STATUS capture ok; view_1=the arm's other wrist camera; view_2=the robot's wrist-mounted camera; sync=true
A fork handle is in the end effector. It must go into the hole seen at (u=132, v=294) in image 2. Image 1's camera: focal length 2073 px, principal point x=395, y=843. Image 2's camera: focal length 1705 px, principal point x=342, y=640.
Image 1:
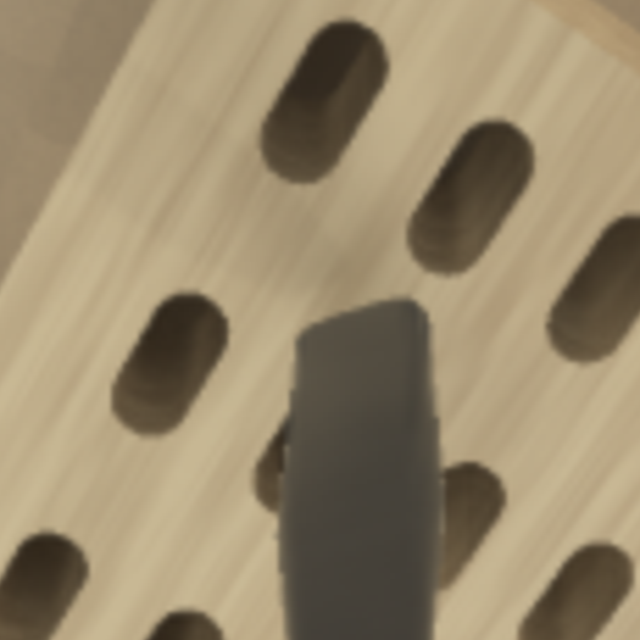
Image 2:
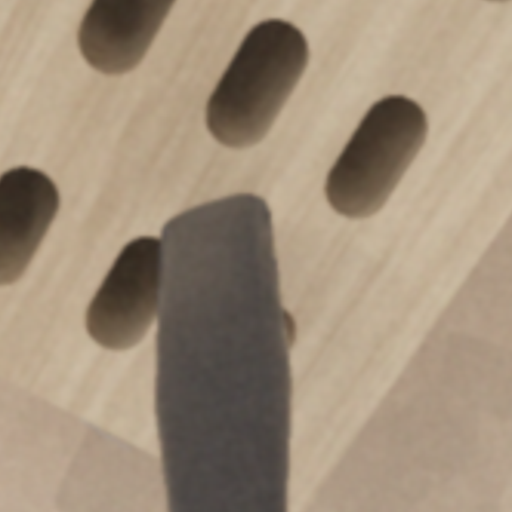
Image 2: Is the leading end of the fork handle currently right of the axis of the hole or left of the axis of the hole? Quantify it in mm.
right, 8.5 mm
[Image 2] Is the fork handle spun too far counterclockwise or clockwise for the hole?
Clockwise
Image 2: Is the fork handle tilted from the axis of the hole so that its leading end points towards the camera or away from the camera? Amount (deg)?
0 degrees
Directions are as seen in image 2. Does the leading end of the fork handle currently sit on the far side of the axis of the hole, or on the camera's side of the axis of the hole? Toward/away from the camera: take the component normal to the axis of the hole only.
camera's side
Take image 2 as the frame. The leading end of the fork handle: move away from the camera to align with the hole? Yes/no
yes
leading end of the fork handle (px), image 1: x=362, y=322
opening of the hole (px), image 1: x=470, y=199
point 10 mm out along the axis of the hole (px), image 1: x=475, y=229
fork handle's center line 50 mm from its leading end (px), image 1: x=361, y=549
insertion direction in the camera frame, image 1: [-0.01, -0.51, 0.86]
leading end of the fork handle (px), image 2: x=214, y=213
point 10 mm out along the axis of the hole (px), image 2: x=130, y=330
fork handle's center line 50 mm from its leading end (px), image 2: x=224, y=419
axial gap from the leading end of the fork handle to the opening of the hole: 2.7 mm
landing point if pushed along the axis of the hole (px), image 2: x=214, y=204
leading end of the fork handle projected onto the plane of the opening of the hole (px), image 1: x=362, y=313
